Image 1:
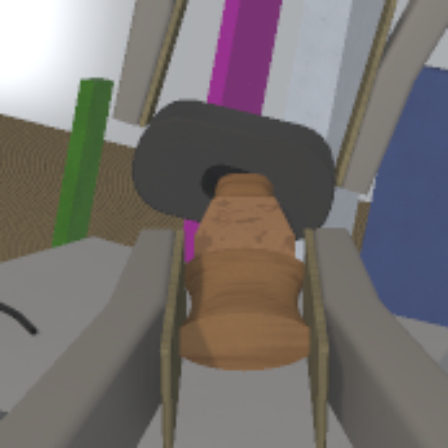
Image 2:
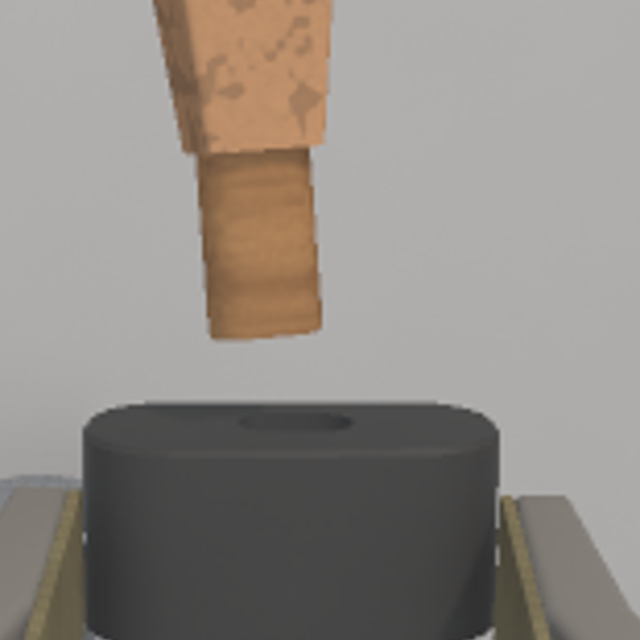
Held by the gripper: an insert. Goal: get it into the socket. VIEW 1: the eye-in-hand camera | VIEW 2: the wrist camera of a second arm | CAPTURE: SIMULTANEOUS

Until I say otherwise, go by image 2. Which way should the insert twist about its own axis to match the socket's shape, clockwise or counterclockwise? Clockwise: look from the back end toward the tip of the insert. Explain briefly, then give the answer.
Across its tip, its midline runs from (213, 339) to (317, 328)
Matched to the socket, that would run from (212, 338) to (320, 329)
So it's rolled about 13° counterclockwise
Answer: Clockwise
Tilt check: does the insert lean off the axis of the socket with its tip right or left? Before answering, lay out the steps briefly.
Tip at (266, 334)
20 mm back along its center line: (247, 84)
If it were straight, that would be at (268, 83)
The difference has a component of 20.9 px left
At about 12.65 px/mm, that's 20.9 / 12.65 = 1.7 mm
Its back end leans asin(1.7 / 20) = 5° that way, so its tip points right
Answer: Right
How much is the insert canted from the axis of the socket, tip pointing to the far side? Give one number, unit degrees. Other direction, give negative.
-5
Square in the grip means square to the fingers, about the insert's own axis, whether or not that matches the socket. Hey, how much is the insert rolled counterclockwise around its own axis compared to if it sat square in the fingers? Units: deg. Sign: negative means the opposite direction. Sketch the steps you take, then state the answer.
Across its tip, its midline runs from (213, 339) to (317, 328)
Square in the fingers, that would run from (213, 339) to (317, 328)
So it's rolled about 0°
Answer: 0
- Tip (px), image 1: (244, 190)
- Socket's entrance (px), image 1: (229, 185)
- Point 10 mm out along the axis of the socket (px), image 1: (225, 201)
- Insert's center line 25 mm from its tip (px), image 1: (244, 253)
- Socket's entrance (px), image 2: (295, 422)
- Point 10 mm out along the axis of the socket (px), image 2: (296, 301)
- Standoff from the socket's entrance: 7.7 mm
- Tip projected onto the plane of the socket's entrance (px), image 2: (265, 427)
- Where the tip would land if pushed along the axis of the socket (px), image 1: (247, 178)
